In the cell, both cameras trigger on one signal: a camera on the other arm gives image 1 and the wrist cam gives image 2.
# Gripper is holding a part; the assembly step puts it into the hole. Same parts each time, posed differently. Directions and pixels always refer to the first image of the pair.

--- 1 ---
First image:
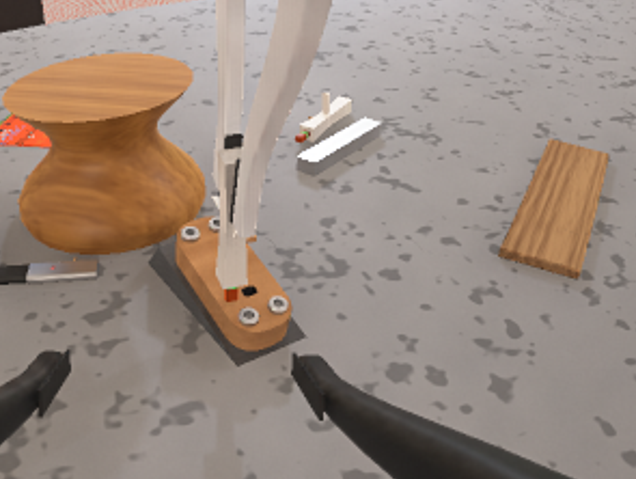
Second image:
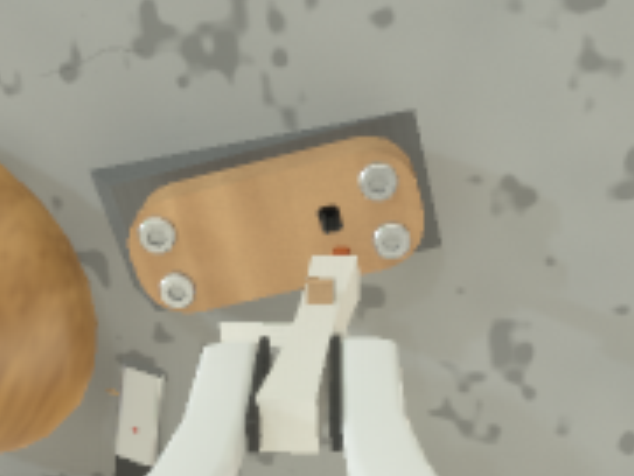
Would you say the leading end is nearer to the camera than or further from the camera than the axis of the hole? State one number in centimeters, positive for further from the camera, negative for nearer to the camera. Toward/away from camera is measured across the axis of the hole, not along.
-0.40
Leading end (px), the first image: (230, 298)
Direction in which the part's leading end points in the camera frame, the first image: [-0.03, 0.76, 0.65]
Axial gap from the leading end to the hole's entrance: 0.03 cm

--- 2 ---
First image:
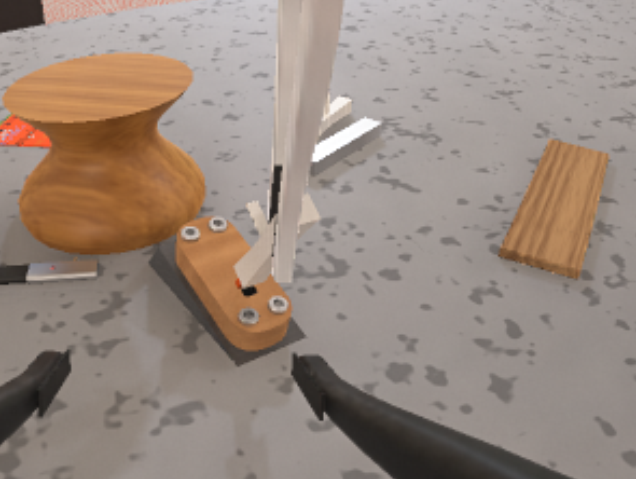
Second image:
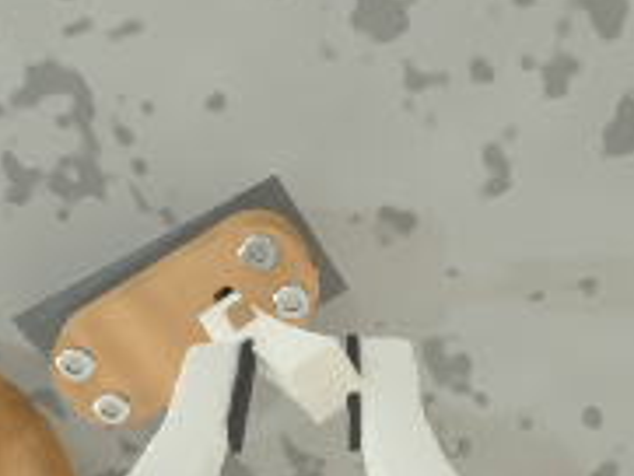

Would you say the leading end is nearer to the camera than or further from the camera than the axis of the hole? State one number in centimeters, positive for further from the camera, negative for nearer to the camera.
0.17
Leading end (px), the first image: (241, 283)
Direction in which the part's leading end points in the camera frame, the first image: [-0.29, 0.39, 0.87]
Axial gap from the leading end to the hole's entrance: 0.06 cm

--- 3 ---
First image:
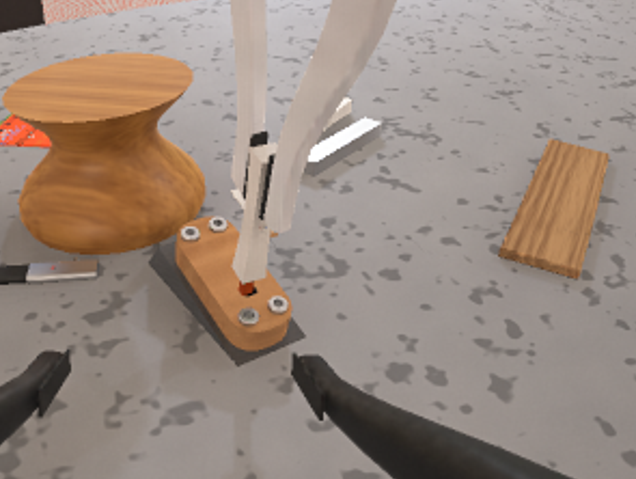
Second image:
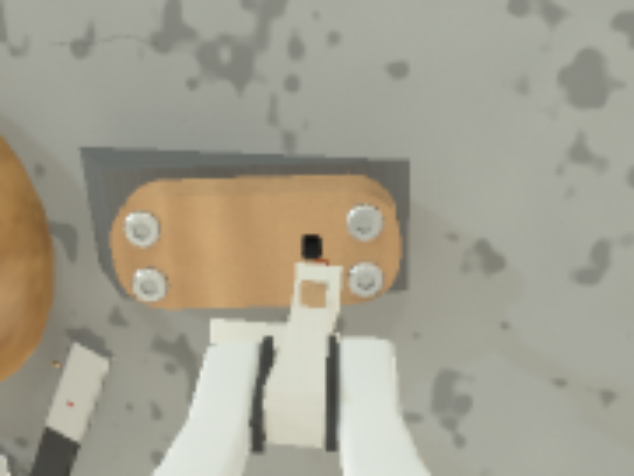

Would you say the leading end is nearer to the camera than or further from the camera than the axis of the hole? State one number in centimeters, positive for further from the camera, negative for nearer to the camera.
-0.27
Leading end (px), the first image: (245, 291)
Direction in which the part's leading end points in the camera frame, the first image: [-0.11, 0.72, 0.69]
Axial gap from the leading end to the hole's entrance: 0.29 cm

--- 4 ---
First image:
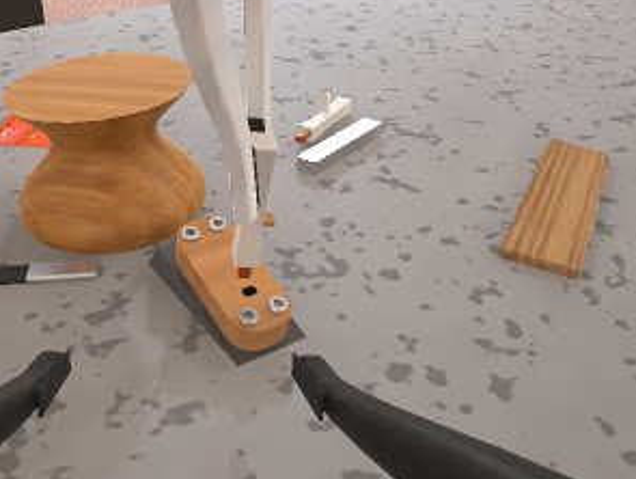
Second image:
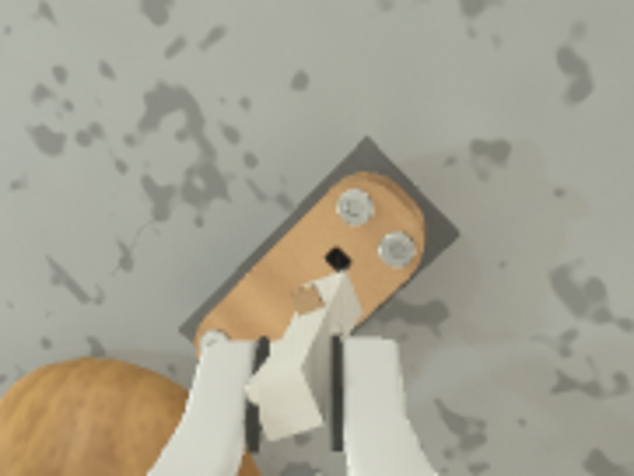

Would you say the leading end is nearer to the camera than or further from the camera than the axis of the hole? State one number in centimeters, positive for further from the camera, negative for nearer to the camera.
-0.10
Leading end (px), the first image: (243, 275)
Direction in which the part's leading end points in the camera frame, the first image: [-0.08, 0.67, 0.74]
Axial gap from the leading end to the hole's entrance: 0.72 cm

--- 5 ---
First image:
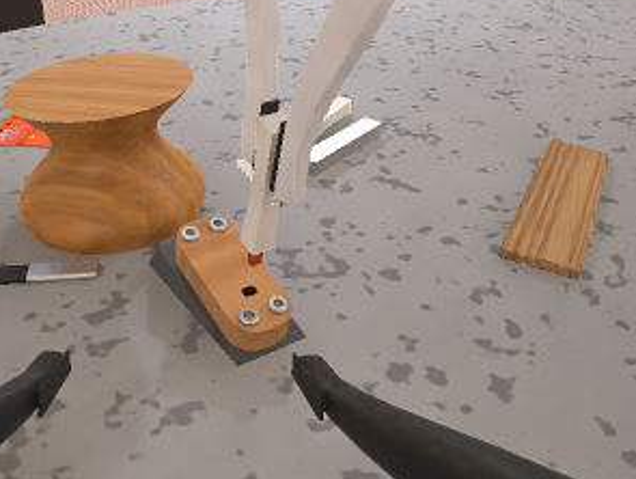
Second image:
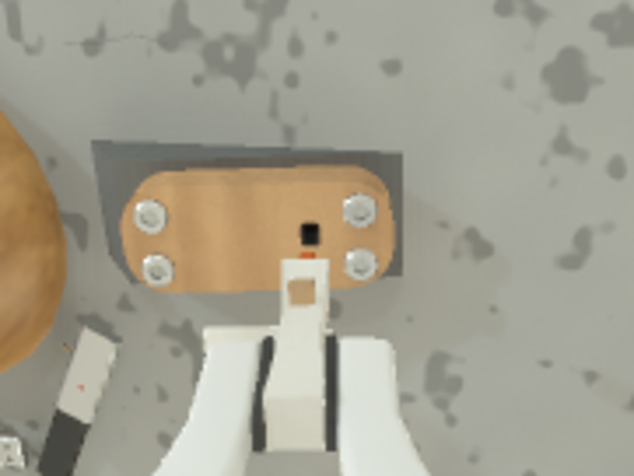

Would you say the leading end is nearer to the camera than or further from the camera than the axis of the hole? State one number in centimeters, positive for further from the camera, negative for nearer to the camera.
0.00
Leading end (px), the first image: (254, 262)
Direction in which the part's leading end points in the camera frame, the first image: [-0.10, 0.68, 0.73]
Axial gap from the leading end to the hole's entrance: 1.19 cm
